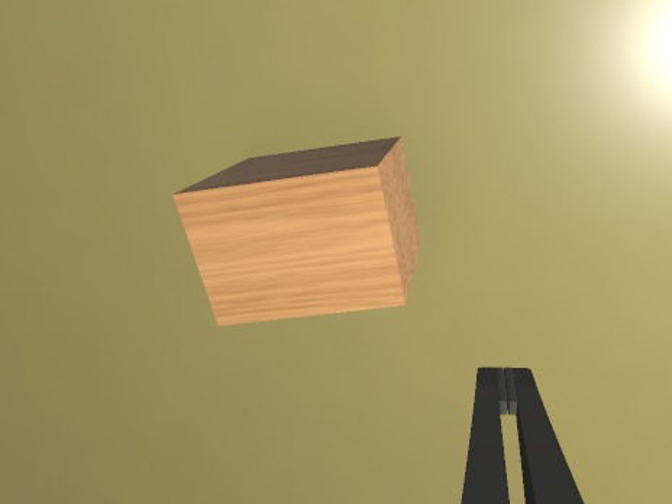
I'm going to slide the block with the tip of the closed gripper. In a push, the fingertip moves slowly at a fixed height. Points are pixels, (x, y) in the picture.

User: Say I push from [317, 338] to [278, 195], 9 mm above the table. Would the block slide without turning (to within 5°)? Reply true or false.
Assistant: false
